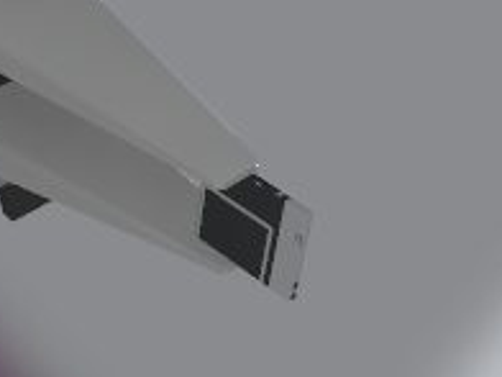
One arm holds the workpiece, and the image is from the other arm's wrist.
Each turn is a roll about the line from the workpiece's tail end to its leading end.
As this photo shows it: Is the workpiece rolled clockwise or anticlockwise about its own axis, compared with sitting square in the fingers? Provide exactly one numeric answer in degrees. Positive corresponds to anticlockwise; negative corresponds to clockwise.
-13.3

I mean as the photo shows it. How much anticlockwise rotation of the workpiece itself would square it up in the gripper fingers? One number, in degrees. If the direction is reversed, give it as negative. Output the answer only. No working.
13.3
